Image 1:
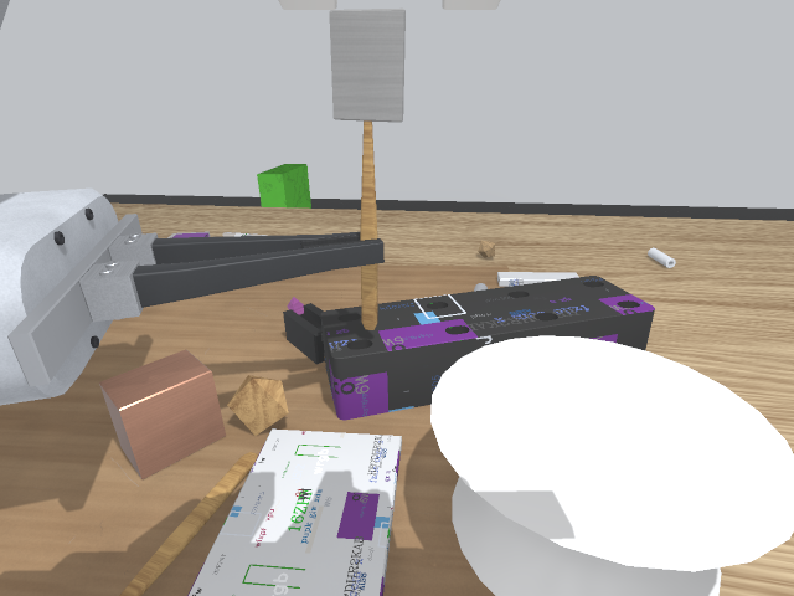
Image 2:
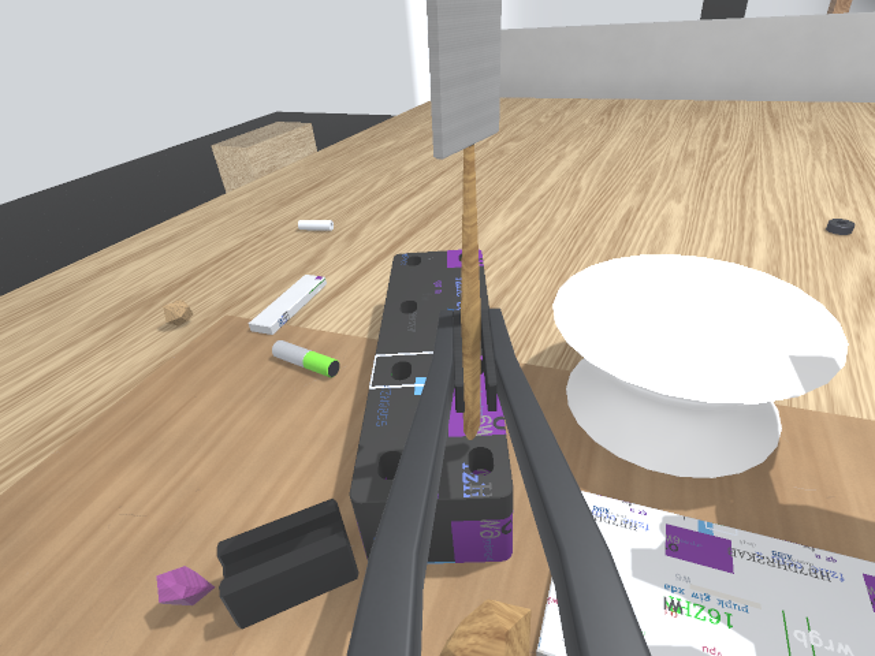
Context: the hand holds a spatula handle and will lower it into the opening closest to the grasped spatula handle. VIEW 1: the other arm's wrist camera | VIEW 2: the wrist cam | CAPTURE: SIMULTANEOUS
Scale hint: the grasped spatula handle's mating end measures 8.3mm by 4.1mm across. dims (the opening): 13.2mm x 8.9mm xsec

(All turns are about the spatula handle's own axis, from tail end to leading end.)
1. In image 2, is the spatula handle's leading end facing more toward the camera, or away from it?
Away
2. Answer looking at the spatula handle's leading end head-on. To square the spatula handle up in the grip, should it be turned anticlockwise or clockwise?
Clockwise
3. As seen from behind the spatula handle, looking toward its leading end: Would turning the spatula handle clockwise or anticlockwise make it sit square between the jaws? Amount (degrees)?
30 deg anticlockwise
